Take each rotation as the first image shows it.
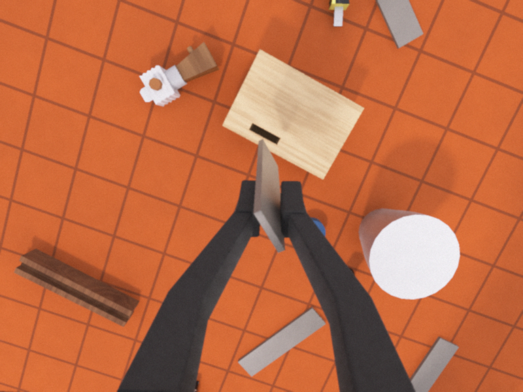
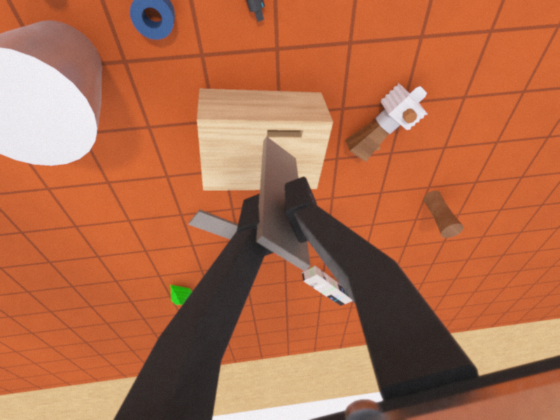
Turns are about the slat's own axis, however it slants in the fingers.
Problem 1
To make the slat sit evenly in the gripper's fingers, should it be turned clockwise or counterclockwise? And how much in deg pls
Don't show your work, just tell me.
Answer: Clockwise, 28 degrees

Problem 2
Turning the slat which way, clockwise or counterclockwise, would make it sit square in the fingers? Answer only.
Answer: Clockwise
